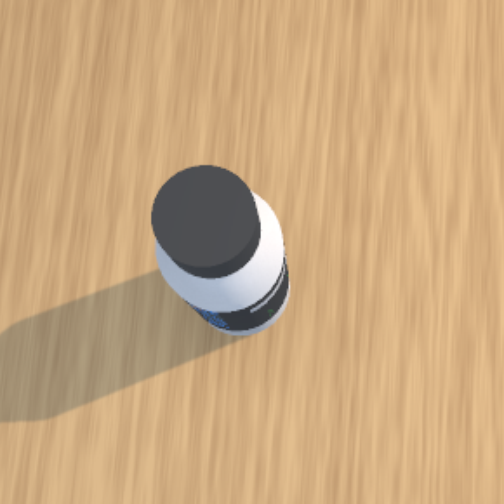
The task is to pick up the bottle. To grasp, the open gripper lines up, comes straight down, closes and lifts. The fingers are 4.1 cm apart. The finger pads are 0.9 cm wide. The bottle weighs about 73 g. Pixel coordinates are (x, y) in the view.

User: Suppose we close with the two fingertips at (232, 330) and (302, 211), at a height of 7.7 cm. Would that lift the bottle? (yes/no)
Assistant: no
